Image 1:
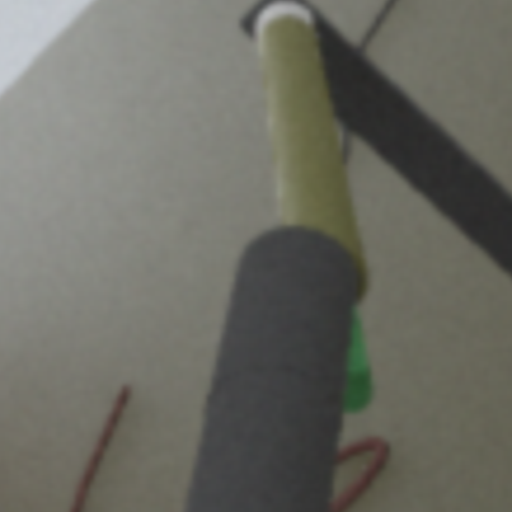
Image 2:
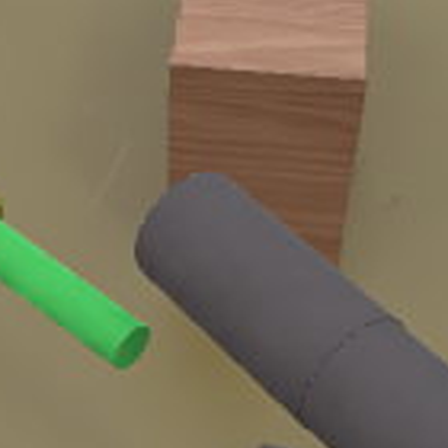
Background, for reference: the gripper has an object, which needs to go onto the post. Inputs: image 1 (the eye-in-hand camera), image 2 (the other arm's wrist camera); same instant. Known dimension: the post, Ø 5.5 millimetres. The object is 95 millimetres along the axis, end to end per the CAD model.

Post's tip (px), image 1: [348, 392]
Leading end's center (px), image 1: [297, 275]
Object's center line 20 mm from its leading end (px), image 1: [277, 393]
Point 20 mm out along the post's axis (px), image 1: [368, 500]
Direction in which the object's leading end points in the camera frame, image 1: [0.15, -0.50, 0.85]
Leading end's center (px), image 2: [184, 224]
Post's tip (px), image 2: [132, 347]
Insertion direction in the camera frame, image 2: [-0.73, -0.51, 0.45]
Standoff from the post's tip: 0.0012 m
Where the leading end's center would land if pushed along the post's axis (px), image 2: [175, 218]
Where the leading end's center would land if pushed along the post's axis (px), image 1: [296, 270]
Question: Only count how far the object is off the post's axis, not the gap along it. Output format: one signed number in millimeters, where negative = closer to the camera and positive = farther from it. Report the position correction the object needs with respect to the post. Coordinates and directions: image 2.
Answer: 8.6
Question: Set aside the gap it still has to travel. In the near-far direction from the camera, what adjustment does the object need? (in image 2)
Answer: Move it farther from the camera.
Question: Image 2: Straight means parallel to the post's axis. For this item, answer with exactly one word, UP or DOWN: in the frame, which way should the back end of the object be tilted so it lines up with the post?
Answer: UP
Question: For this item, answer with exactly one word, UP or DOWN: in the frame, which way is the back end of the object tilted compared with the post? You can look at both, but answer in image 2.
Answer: DOWN
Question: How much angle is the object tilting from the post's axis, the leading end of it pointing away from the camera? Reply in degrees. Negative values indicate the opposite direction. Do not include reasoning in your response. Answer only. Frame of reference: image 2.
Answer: 8
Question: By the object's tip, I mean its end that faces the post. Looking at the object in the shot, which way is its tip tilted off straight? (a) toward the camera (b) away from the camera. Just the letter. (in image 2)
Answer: b
